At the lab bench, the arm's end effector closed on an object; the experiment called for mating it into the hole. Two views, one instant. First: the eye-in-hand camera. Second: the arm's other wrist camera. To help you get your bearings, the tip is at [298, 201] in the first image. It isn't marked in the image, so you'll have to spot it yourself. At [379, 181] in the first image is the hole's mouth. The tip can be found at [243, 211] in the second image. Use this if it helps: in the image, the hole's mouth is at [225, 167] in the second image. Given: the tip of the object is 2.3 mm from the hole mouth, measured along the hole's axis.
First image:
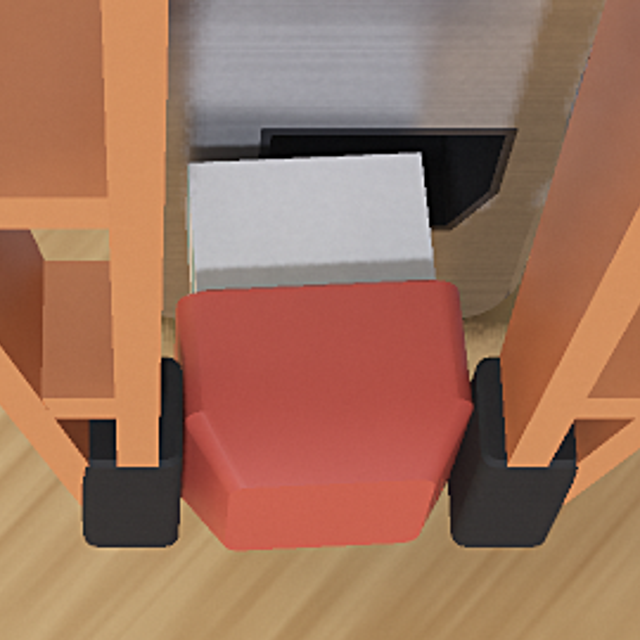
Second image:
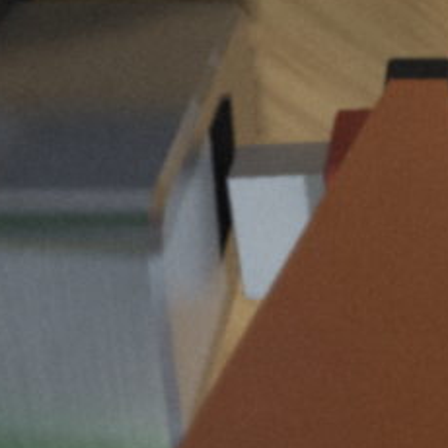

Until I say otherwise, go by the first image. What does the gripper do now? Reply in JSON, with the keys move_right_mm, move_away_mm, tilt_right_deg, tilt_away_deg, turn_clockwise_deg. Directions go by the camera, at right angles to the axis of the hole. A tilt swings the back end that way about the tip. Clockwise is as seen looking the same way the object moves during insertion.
{"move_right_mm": 7.5, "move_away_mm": 1.0, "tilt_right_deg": -3, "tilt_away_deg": -1, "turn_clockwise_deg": 0}
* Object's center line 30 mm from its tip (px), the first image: [325, 500]
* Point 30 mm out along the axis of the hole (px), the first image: [393, 477]
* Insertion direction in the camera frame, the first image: [0.00, -0.94, 0.34]
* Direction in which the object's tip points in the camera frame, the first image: [-0.05, -0.94, 0.34]
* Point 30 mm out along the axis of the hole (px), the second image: [430, 167]
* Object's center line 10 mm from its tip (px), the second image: [311, 208]
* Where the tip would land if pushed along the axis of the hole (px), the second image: [228, 211]
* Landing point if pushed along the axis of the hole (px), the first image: [297, 180]
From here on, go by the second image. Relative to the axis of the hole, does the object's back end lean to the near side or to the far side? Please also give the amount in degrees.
Near side, 1°
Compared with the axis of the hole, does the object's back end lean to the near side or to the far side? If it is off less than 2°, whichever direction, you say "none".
none
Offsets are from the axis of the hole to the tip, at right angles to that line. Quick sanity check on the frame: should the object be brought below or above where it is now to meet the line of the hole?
Above
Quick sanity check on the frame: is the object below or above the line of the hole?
Below
